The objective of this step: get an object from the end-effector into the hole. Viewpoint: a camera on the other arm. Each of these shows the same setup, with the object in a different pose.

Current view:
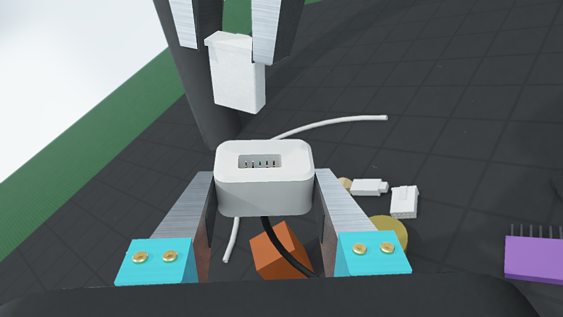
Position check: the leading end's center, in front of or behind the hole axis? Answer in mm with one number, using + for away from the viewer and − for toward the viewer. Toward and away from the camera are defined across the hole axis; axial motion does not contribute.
+2.5

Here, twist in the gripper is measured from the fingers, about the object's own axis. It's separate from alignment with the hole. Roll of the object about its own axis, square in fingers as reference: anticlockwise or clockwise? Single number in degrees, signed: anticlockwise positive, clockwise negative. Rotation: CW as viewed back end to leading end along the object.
-0.1

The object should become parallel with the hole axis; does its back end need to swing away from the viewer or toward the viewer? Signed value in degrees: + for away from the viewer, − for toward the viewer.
0.0

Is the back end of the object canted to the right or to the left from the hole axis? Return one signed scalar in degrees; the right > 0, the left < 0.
0.0

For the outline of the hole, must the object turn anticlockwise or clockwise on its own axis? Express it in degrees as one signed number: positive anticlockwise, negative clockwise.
+26.8
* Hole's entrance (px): (259, 161)
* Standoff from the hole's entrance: 27.0 mm

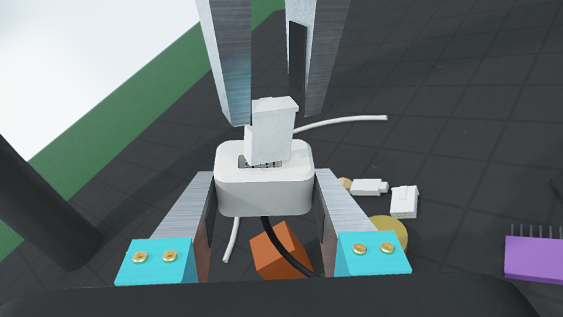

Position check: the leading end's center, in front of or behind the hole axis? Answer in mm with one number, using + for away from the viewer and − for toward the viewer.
-0.9

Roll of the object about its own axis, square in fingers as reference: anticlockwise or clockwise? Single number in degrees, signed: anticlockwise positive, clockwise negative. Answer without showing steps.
+3.0

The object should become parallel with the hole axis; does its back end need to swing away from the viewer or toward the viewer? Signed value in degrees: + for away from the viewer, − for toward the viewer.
-3.2

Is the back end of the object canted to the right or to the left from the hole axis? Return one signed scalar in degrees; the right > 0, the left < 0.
+4.9

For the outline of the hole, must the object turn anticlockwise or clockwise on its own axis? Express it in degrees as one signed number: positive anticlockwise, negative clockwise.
-20.4
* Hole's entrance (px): (259, 161)
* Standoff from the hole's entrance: 2.8 mm

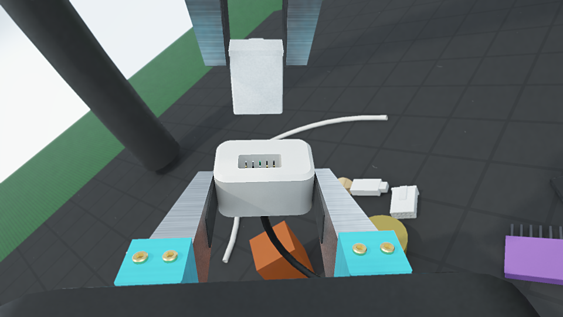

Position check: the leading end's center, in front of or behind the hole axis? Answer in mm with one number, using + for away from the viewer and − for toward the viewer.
0.0

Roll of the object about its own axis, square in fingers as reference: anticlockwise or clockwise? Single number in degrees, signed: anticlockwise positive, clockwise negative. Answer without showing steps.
0.0

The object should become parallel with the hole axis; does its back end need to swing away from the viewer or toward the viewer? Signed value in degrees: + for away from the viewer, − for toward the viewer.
0.0

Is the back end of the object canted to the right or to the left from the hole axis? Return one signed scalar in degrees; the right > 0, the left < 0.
0.0

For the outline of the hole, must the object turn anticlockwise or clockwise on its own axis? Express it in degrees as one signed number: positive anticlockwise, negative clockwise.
0.0
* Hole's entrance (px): (259, 161)
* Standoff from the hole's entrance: 26.2 mm

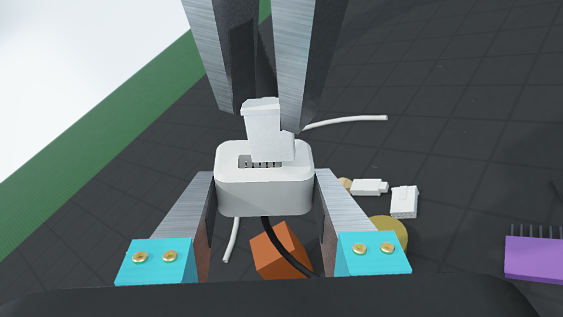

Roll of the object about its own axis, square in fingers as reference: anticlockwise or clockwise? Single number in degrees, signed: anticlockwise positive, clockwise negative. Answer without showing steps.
+25.0

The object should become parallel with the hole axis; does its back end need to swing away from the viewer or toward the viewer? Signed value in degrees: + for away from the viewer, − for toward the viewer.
-3.2

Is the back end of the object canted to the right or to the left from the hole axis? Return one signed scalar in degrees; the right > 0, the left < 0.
-6.0

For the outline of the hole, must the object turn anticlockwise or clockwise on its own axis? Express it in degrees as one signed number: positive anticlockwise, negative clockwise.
+6.8
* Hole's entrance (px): (259, 161)
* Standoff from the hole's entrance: 2.5 mm
